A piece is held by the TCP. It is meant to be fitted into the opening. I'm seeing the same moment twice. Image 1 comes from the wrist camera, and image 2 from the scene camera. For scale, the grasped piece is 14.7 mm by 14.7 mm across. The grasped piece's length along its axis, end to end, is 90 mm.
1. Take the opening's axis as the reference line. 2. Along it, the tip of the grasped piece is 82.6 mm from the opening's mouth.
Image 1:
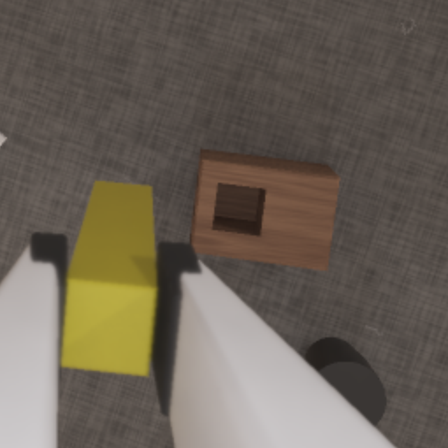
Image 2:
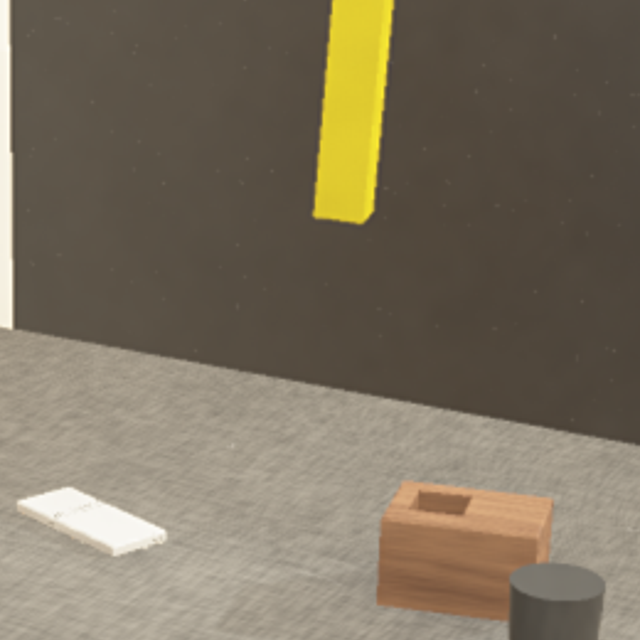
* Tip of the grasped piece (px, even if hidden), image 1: (120, 210)
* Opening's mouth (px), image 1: (239, 209)
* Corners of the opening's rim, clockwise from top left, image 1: (217, 182), (266, 188), (260, 236), (211, 229)
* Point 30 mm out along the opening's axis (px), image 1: (244, 228)
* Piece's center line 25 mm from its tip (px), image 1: (118, 233)
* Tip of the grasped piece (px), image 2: (343, 215)
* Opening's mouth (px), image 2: (440, 502)
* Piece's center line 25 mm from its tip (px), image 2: (350, 132)
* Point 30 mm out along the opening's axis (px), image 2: (446, 408)
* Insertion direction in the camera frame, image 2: [-0.06, 0.93, 0.35]
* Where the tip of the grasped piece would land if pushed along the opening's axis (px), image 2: (332, 475)
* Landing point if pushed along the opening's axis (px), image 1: (138, 162)

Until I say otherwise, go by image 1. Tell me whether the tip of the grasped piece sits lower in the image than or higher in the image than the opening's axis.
Higher

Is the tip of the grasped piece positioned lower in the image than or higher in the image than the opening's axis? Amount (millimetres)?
16 mm higher

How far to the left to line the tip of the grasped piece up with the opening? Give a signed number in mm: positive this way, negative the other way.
-35

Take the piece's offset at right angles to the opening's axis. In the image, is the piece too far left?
Yes

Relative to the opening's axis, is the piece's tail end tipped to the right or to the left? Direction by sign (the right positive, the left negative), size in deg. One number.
3

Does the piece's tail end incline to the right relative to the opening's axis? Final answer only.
Yes

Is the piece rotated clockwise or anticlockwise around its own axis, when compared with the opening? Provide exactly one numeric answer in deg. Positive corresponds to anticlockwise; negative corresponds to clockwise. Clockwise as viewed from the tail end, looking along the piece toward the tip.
1

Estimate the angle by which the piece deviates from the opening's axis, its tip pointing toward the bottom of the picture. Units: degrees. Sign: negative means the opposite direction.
0

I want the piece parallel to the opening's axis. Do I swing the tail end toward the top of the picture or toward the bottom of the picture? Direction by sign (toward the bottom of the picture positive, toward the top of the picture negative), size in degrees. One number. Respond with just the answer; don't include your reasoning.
0

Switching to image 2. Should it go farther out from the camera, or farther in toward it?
Farther in toward the camera, 18 mm.
